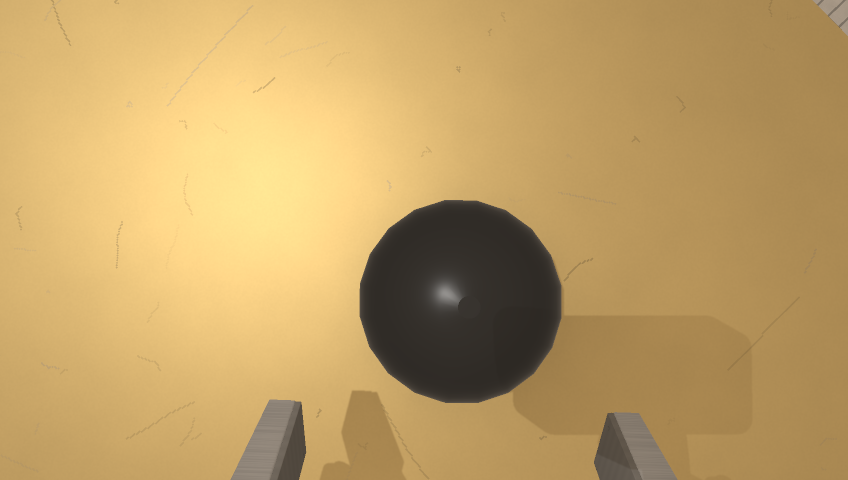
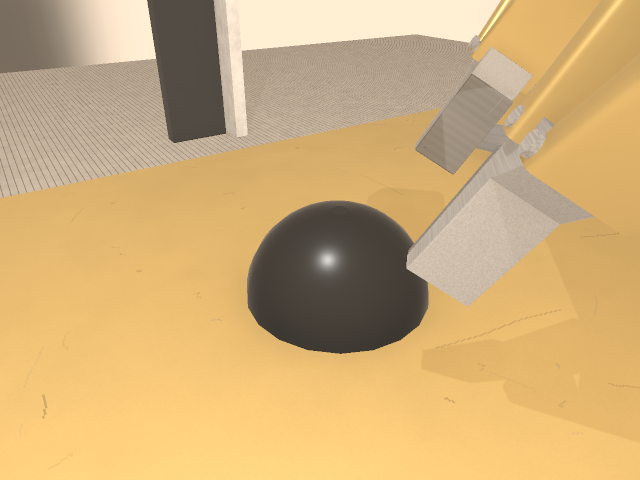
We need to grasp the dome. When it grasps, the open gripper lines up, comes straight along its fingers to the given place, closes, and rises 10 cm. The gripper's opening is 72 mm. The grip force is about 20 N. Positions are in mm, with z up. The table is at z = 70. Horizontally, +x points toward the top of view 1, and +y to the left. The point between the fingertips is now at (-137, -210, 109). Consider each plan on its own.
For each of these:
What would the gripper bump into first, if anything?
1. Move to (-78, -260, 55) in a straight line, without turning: The dome
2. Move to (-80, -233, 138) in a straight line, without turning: Nothing
